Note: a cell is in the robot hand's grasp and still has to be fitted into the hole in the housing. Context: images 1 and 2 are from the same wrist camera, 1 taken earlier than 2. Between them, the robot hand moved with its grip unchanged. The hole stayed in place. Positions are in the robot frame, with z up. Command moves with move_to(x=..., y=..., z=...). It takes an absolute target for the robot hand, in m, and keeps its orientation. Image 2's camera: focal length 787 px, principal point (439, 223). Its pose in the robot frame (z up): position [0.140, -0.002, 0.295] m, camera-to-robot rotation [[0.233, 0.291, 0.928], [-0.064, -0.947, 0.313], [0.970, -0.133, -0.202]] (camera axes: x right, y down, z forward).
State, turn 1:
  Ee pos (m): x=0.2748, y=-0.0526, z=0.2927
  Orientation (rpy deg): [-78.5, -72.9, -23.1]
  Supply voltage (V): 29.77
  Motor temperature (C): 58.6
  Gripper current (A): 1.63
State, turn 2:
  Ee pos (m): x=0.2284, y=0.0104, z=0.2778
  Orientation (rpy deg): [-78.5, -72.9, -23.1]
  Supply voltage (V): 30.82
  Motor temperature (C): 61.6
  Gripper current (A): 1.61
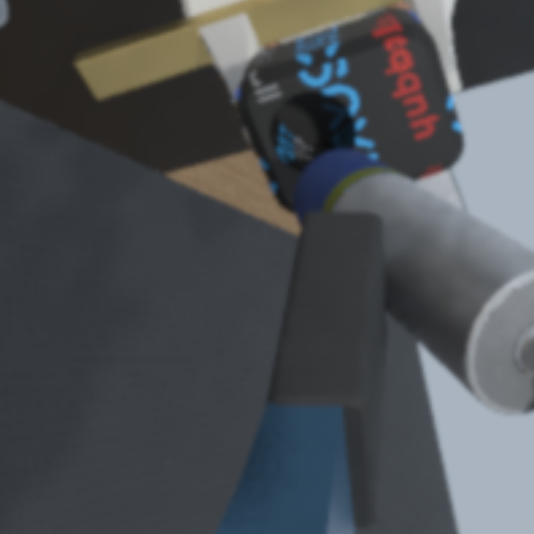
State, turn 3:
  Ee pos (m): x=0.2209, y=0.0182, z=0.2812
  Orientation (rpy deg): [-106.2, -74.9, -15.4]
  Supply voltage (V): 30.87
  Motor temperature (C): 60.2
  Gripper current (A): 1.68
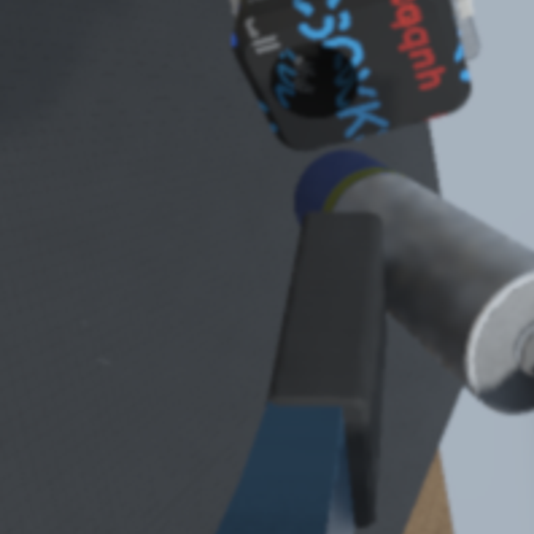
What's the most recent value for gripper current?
1.68 A

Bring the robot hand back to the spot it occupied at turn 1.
move_to(x=0.2748, y=-0.0526, z=0.2927)
